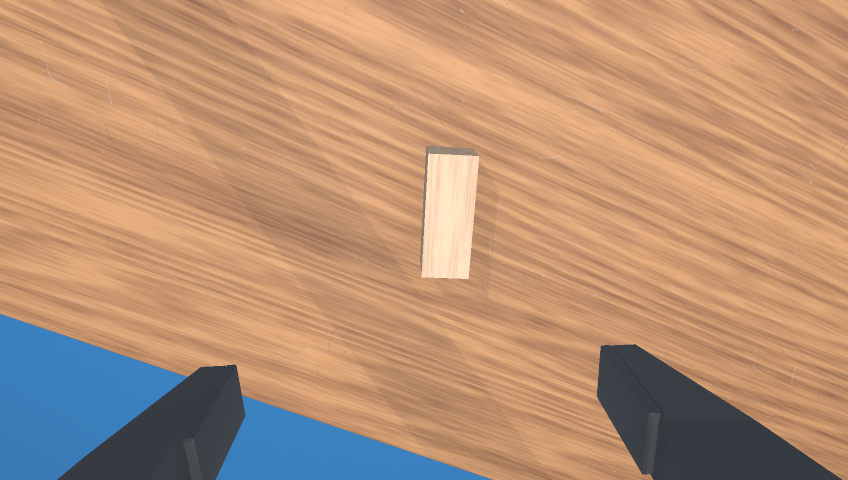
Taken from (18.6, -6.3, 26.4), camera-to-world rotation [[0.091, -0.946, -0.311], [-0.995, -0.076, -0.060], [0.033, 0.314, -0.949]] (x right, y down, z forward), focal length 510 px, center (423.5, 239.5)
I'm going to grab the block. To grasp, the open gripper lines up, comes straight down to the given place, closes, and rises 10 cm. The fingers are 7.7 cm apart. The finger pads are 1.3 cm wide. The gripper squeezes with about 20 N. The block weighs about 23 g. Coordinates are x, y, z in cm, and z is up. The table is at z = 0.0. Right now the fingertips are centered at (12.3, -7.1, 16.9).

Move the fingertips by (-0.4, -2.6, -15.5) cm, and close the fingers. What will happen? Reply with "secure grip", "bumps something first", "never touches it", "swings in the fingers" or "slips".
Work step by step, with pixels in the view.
Open fingertips: (387, 219) and (538, 212)
Their height above the table: 1.4 cm
Way in: clear.
The fingers overlap it by 1.2 cm from their tips.
Width at the pads: 2.3 cm
Once gripped, the pads press on it head-on.
Weight: about 23 g
Center of mass: (447, 211), 0.2 cm horizontally from the middle of where it's gripped
The pads can hold that.
Answer: secure grip
